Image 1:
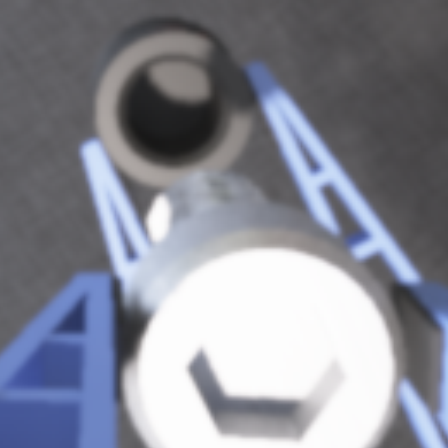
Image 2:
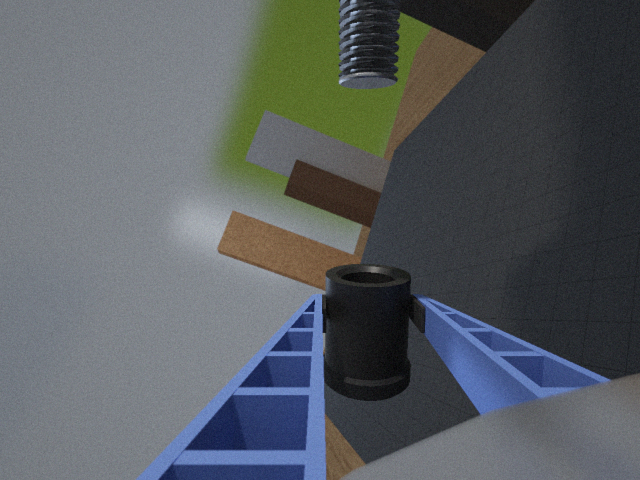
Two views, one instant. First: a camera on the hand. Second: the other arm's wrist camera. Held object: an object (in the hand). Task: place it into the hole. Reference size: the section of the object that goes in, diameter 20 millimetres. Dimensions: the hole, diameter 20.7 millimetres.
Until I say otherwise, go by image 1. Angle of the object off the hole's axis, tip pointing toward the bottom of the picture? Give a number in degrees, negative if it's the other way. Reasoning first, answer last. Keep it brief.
Tip at (210, 229)
50 mm back along its center line: (249, 328)
If it were straight, that would be at (246, 317)
The difference has a component of 10.6 px toward the bottom of the picture
At about 8.13 px/mm, that's 10.6 / 8.13 = 1.3 mm
Its tail end leans asin(1.3 / 50) = 1° that way, so its tip points toward the top of the picture
So: -1

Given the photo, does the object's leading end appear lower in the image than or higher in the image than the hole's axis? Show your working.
Tip at (210, 229), hole at (174, 111)
Gap along the axis ≈ 68.0 mm
Pushed straight in, it lands at (183, 161)
Its miss has a component of 50.3 px toward the bottom of the picture
Scale that way ≈ 4.68 px/mm
Offset = 50.3 / 4.68 = 10.7 mm
So: Lower

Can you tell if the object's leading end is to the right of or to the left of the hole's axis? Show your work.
Tip at (210, 229), hole at (174, 111)
Gap along the axis ≈ 68.0 mm
Pushed straight in, it lands at (183, 161)
Its miss has a component of 10.0 px right
Scale that way ≈ 4.72 px/mm
Offset = 10.0 / 4.72 = 2.1 mm
So: Right

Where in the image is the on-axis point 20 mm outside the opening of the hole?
(179, 123)

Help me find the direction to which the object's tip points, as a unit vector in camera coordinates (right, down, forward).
[-0.01, -0.14, 0.99]

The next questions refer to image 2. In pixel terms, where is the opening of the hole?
(367, 274)

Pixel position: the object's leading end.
(367, 83)

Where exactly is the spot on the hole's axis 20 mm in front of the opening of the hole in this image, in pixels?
(368, 223)

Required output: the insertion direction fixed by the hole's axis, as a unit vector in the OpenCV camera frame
[0.00, 0.98, 0.18]

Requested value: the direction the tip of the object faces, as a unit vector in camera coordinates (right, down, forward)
[0.01, 0.98, 0.21]

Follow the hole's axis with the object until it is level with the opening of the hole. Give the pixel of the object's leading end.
(363, 282)
